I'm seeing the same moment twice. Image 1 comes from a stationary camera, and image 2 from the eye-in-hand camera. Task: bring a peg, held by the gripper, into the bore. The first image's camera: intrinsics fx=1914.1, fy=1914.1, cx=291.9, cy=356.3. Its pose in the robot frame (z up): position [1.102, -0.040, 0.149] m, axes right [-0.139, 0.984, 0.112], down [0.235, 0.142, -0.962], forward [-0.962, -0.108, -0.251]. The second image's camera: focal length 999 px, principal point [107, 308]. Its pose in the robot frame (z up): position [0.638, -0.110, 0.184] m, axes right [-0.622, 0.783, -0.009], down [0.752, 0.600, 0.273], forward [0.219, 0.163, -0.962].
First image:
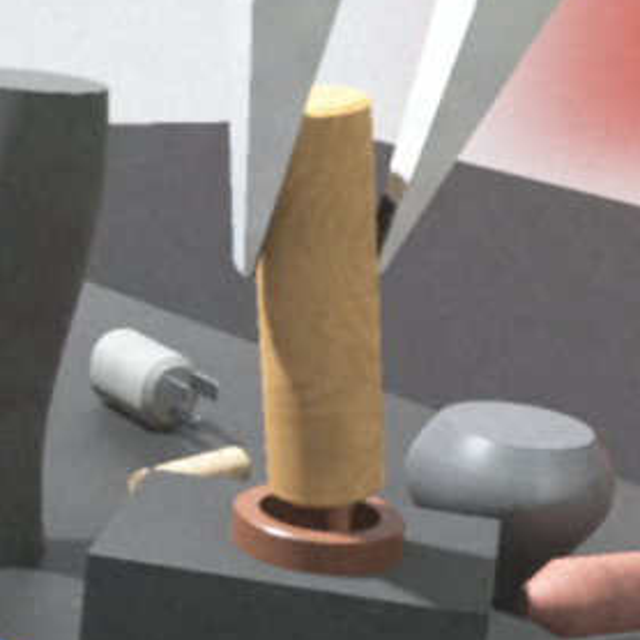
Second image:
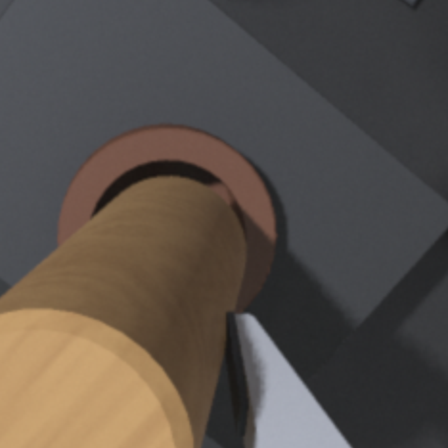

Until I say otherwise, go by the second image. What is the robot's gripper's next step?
Swing the peg's back end 10 degrees right, pivoting on its tip. Shift the peg 1.0 mm up in the image. Then guide it straight in.
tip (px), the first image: [326, 487]
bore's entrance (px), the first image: [320, 510]
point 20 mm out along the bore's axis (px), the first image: [329, 432]
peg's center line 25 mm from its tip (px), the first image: [322, 390]
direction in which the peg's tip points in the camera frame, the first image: [0.05, 0.94, 0.33]
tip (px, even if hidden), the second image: [170, 251]
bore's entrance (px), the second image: [166, 238]
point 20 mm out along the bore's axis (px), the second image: [172, 262]
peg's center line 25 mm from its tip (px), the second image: [151, 282]
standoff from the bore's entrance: 6.4 mm
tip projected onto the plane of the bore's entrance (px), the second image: [168, 243]
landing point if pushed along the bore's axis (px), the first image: [323, 512]
